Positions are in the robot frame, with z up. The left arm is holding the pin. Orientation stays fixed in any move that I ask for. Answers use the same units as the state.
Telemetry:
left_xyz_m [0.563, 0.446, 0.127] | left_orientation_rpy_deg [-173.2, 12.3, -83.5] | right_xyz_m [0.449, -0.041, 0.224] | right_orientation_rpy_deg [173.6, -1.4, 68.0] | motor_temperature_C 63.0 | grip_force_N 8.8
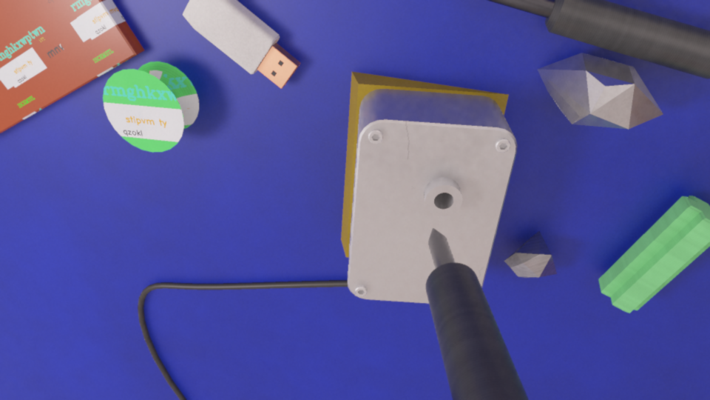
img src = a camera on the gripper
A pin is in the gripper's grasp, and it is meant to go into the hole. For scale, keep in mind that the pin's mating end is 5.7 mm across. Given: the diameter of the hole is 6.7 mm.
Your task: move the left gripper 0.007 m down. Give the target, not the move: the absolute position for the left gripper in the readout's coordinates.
[0.563, 0.446, 0.120]
